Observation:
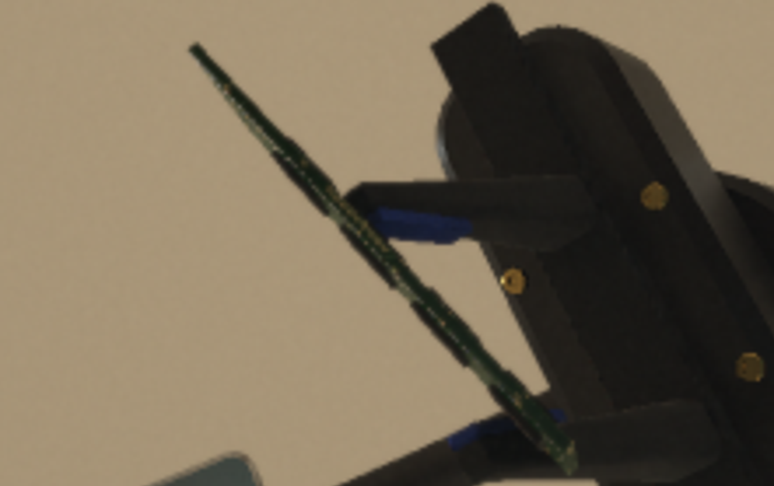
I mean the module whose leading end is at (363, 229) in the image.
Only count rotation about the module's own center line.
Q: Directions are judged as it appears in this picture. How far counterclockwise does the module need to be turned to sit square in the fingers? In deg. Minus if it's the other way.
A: -18
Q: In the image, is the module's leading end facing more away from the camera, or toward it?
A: toward
